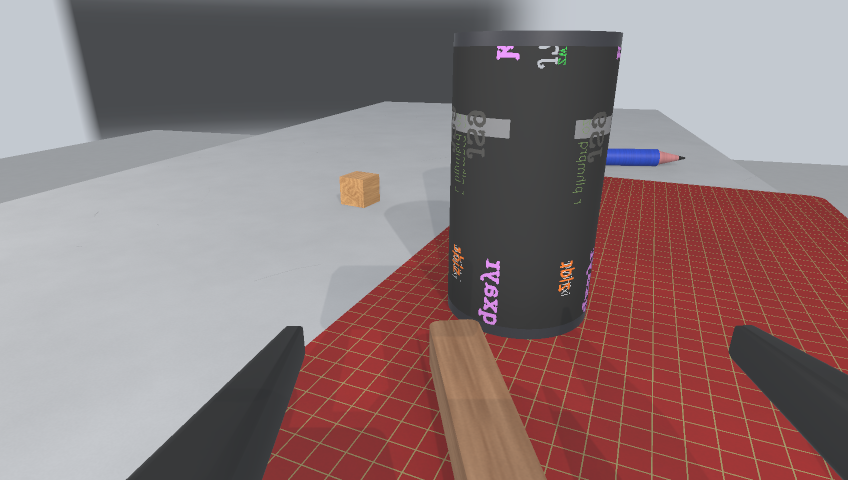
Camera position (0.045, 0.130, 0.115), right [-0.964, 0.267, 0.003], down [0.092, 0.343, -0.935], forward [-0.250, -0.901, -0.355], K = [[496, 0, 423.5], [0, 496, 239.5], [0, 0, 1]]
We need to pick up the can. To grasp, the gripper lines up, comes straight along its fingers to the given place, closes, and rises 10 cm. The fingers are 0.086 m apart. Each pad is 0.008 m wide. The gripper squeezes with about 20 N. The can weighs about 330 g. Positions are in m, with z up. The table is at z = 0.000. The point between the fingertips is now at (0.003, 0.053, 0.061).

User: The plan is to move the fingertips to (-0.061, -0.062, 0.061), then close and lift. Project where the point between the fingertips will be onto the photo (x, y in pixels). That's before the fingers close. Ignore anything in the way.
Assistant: (539, 183)

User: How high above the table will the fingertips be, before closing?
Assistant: 0.061 m

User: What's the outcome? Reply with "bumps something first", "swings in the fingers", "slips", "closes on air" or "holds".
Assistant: holds

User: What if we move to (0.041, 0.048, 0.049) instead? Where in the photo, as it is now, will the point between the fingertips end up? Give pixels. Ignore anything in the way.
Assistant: (331, 407)
